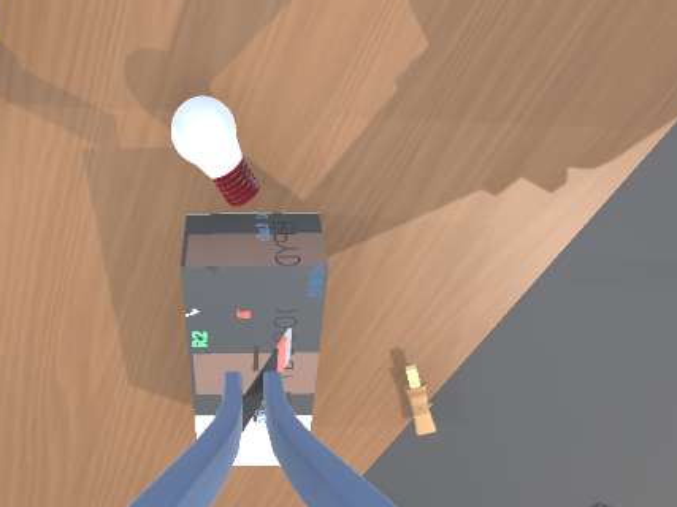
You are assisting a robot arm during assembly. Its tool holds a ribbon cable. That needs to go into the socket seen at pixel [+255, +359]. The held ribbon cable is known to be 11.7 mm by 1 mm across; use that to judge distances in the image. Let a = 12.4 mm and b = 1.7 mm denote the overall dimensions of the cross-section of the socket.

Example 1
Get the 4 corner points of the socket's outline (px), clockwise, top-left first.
(253, 346), (258, 346), (258, 371), (253, 371)
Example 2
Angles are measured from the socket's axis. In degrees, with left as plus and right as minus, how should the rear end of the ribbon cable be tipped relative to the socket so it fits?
-25°
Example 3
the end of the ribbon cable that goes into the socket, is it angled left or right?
right
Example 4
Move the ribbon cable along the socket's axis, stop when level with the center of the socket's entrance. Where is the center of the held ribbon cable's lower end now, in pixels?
(284, 299)
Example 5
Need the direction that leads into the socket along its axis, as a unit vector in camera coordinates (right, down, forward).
[0.00, -0.69, 0.73]
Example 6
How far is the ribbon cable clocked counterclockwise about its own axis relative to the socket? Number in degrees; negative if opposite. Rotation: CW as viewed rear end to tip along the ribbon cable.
0
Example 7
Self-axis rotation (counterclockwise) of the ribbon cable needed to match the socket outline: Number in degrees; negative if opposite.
0
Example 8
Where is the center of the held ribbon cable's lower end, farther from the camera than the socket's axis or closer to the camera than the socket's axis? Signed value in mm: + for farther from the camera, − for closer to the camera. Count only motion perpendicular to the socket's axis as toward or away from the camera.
-27
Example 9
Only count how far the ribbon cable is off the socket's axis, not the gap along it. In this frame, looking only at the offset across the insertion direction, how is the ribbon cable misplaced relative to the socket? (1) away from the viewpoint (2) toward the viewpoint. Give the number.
2
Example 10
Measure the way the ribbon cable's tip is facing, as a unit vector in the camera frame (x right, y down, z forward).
[0.43, -0.57, 0.70]
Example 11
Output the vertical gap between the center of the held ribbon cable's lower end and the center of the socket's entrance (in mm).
21 mm
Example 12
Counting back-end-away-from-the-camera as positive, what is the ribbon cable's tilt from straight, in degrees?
-6 degrees
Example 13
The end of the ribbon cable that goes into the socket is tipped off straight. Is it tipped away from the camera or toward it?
away
